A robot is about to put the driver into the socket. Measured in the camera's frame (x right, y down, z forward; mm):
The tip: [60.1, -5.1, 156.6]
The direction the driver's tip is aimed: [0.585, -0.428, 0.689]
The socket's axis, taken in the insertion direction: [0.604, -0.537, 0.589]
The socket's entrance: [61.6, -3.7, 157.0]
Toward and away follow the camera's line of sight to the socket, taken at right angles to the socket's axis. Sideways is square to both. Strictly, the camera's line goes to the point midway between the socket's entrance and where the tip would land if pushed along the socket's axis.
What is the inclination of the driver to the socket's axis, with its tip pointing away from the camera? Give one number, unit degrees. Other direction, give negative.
8
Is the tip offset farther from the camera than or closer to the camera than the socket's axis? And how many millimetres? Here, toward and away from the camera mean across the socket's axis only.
1.0 mm closer
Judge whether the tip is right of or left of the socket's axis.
left
